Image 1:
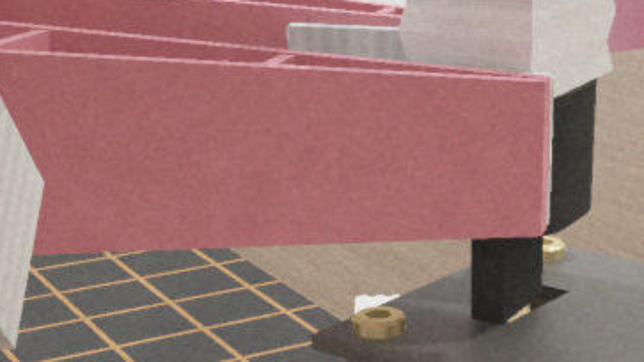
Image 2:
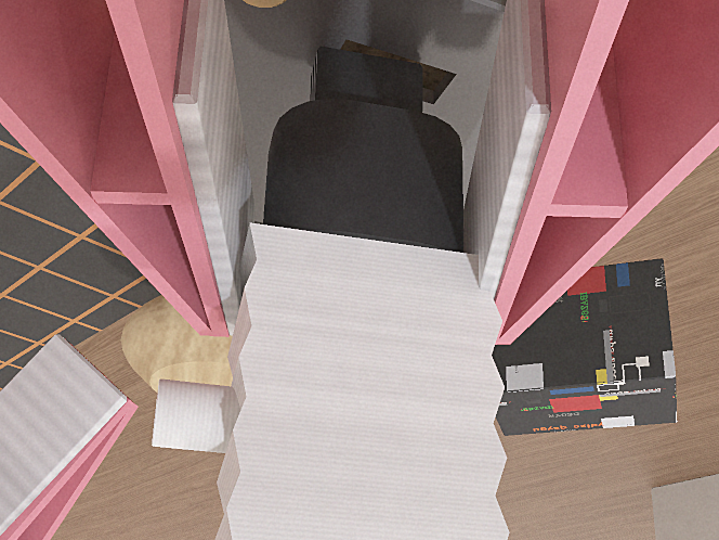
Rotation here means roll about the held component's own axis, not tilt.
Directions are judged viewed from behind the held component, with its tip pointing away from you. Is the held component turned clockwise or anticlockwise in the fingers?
clockwise
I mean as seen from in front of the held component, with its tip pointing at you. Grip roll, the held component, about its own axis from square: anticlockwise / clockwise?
anticlockwise
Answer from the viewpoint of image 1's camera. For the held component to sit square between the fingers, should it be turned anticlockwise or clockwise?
anticlockwise
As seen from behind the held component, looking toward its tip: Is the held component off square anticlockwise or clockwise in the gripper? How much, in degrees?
clockwise, 12°
